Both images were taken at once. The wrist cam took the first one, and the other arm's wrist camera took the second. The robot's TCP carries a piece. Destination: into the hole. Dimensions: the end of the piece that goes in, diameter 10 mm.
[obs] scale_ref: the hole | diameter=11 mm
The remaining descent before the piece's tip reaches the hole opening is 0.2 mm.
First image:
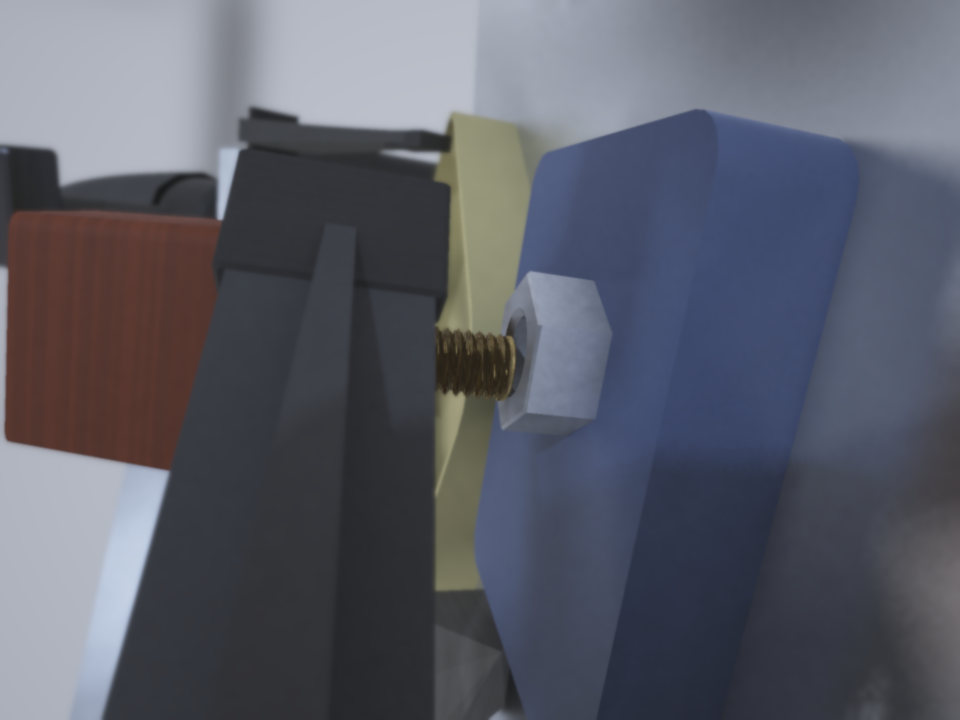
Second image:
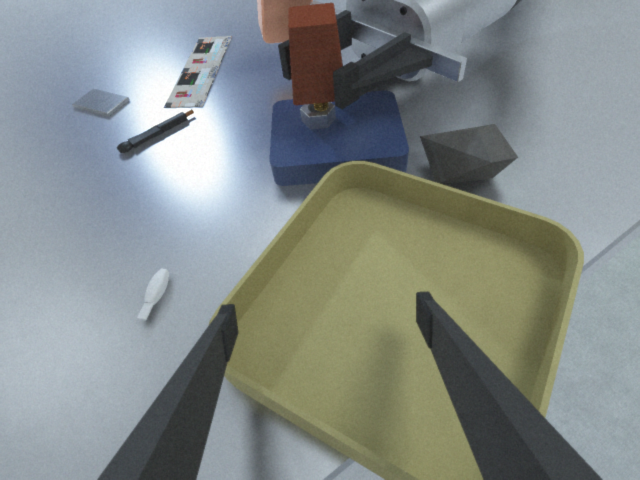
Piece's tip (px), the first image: (507, 368)
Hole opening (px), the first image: (513, 352)
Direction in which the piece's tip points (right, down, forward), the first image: [0.97, 0.12, 0.21]
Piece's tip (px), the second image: (321, 107)
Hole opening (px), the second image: (317, 106)
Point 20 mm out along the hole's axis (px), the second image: (314, 79)
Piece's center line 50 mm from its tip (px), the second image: (313, 32)
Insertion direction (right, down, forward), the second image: [0.08, 0.63, 0.78]
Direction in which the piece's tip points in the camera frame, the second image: [0.08, 0.62, 0.78]
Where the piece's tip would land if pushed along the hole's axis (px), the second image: (321, 107)
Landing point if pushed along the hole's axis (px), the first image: (508, 368)
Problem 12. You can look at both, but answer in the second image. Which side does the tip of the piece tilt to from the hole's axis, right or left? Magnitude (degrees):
0°
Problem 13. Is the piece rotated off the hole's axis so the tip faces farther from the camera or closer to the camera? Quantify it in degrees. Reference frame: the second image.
0°
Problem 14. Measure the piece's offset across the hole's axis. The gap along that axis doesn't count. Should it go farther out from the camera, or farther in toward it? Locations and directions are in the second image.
Farther out from the camera, 1 mm.
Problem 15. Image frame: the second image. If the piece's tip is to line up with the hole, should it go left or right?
Left
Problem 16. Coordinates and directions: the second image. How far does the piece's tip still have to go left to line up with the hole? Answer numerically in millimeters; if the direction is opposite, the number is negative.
3
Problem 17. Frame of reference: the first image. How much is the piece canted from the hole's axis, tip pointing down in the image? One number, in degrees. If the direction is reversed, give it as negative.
0
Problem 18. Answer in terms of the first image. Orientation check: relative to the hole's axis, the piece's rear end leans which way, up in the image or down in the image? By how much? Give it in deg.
0°
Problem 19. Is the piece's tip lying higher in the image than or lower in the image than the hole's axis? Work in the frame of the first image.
Lower
